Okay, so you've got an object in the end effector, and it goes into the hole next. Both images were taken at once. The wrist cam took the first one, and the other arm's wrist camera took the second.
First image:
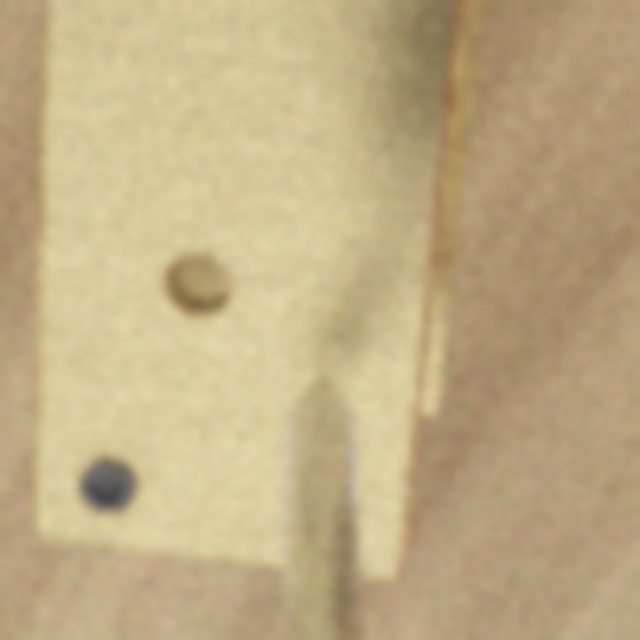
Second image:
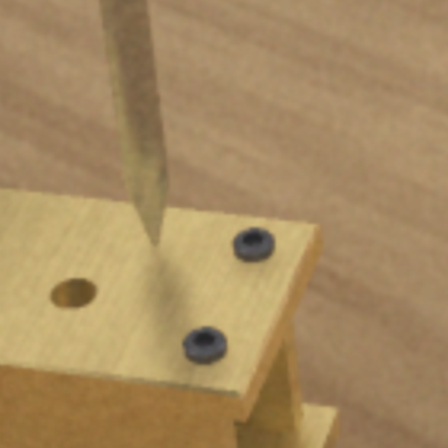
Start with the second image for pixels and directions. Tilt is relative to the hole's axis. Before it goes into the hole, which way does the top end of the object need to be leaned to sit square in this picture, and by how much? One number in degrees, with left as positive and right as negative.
2°
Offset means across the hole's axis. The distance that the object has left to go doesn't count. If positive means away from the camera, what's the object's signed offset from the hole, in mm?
+5.1 mm
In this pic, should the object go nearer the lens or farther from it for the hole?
Nearer
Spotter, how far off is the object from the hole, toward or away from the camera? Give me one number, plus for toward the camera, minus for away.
-5.1 mm
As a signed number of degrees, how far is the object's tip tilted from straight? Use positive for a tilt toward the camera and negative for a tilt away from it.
+7°
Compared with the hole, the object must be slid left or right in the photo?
Left
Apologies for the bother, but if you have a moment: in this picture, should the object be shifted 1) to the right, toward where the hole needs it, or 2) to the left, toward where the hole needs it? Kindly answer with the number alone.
2
